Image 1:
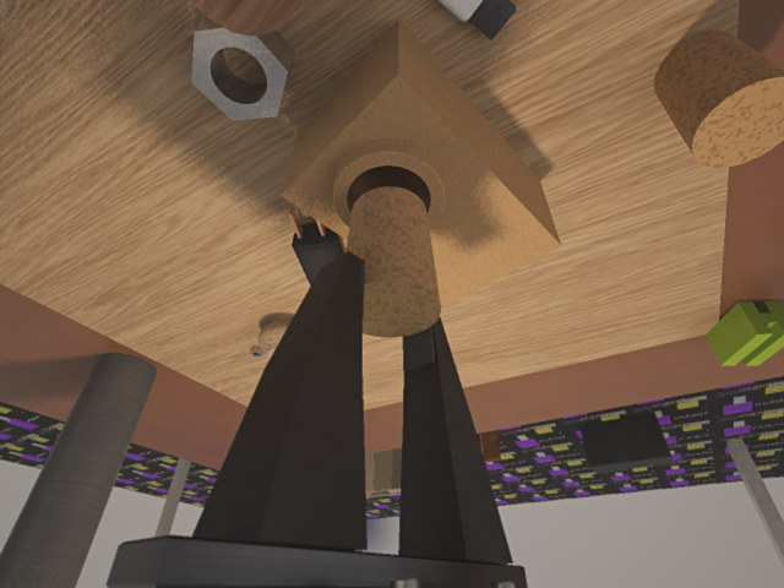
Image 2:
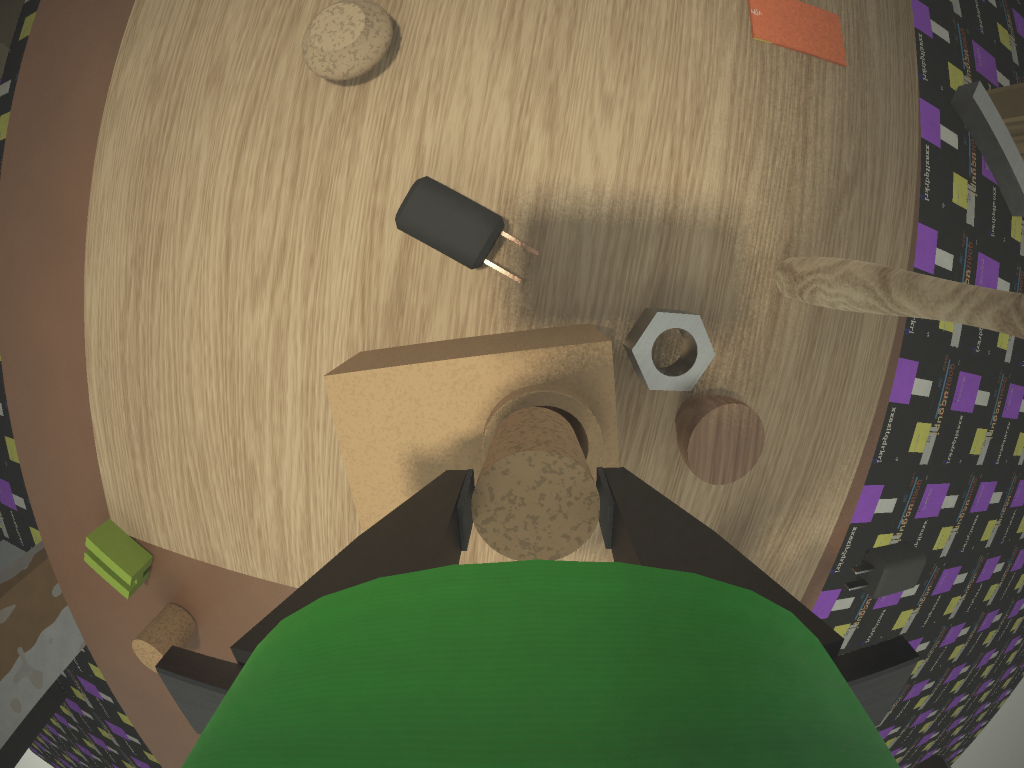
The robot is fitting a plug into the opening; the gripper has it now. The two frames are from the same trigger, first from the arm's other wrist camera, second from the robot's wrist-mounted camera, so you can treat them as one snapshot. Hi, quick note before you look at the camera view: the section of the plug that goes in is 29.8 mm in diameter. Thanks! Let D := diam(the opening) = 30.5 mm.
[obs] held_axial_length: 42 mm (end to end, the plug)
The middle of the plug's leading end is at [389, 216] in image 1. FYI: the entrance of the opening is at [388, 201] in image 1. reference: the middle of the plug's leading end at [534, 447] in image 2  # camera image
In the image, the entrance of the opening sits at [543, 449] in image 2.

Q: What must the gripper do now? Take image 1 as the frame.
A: Swing the plug's back end 3° to the near side, pivoting on its leading end. Move the plug 3.7 mm to the near side. Then guide it straight in.

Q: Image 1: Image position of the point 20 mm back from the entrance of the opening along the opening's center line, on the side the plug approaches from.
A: [387, 240]

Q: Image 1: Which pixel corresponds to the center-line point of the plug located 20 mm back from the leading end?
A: [389, 258]

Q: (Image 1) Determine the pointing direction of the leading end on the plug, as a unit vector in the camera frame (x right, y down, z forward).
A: [0.00, -0.82, 0.57]

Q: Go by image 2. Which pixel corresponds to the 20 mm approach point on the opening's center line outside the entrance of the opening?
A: [548, 475]

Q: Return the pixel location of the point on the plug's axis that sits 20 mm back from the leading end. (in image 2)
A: [535, 473]

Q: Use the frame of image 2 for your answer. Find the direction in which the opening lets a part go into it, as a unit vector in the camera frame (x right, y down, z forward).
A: [-0.04, -0.26, 0.97]

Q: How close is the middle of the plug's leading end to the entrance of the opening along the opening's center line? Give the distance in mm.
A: 3.6 mm

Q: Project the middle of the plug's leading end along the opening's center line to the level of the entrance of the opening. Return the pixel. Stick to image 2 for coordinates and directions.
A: [534, 443]

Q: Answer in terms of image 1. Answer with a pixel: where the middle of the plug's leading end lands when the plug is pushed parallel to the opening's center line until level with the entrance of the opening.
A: [389, 209]

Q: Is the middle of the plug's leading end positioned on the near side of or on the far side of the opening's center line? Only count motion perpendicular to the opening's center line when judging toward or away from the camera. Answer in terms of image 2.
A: Near side

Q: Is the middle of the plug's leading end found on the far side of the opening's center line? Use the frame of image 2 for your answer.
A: No
